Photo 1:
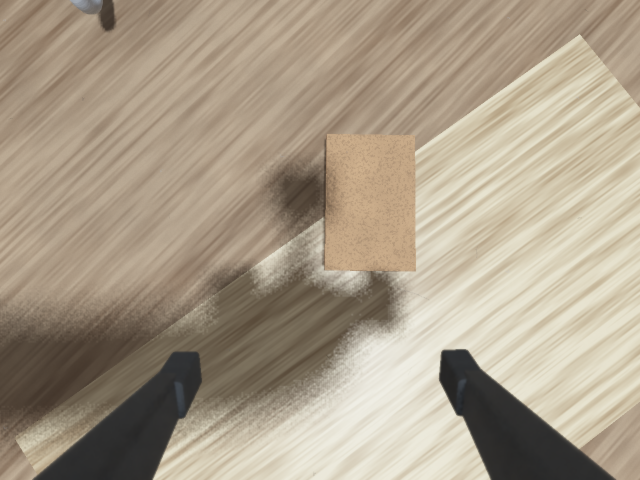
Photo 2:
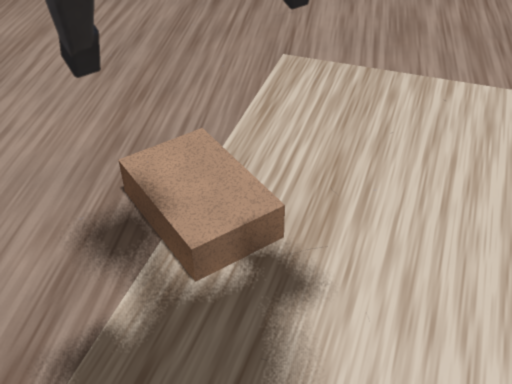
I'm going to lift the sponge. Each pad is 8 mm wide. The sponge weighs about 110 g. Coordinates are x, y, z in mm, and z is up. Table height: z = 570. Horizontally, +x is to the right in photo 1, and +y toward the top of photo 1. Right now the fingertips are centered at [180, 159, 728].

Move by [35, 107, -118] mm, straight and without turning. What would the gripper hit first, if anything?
Nothing

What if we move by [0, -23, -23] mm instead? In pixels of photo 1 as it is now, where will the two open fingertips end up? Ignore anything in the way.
[219, 419] and [420, 417]

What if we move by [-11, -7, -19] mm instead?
[184, 375] and [389, 373]

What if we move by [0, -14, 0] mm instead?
[201, 416] and [442, 414]

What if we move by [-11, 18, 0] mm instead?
[167, 306] and [402, 304]

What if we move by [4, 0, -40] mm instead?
[240, 343] and [417, 341]

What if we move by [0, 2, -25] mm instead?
[222, 345] and [417, 343]

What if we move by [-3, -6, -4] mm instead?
[194, 382] and [425, 380]

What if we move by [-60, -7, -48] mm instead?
[92, 357] and [262, 355]
